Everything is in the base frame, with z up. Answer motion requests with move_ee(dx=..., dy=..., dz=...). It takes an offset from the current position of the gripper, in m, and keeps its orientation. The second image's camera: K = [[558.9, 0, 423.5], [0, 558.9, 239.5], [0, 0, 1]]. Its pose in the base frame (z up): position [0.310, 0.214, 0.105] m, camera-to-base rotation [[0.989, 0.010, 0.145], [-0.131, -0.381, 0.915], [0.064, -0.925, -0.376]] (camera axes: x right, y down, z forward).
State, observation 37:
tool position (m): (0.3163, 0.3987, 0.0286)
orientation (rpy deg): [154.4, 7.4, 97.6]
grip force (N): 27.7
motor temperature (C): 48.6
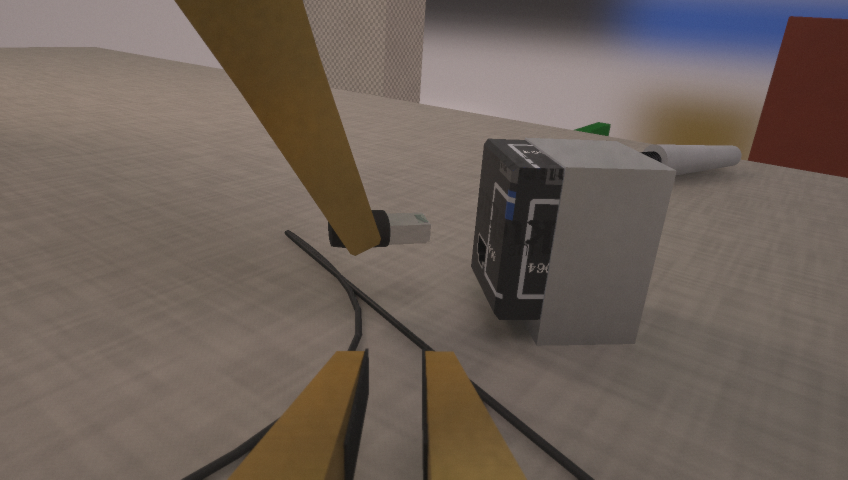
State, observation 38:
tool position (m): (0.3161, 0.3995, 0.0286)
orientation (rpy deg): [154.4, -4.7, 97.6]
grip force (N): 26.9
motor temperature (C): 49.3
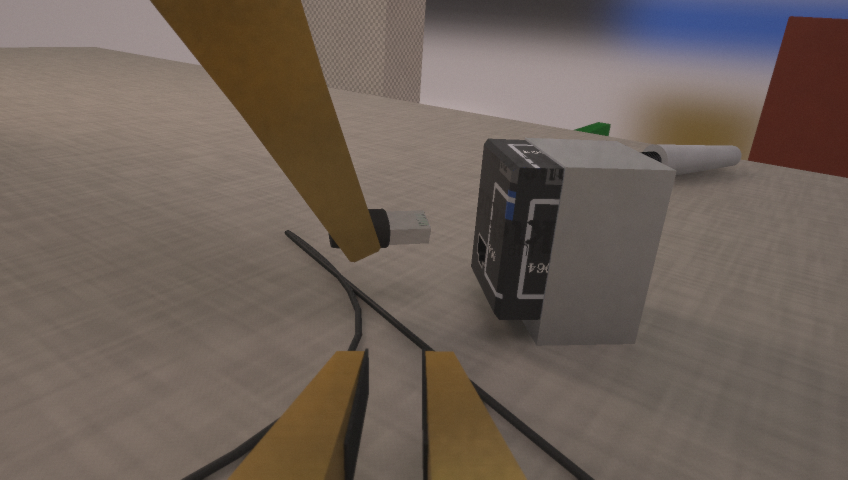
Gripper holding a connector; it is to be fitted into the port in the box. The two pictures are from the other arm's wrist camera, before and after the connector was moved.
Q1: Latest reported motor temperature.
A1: 49.3 C
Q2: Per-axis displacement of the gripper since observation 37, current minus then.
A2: (-0.0002, 0.0008, 0.0000)
